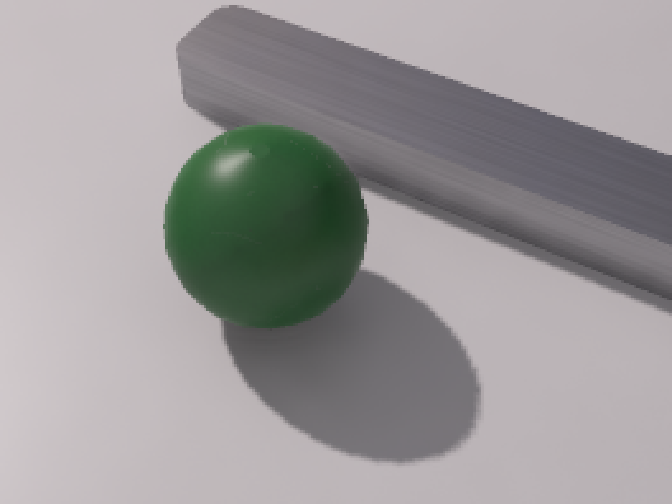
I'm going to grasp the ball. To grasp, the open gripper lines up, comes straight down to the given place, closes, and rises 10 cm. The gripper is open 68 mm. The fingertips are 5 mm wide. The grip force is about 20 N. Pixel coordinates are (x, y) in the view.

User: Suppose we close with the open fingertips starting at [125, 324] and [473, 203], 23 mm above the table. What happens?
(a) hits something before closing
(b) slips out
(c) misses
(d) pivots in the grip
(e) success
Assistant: b
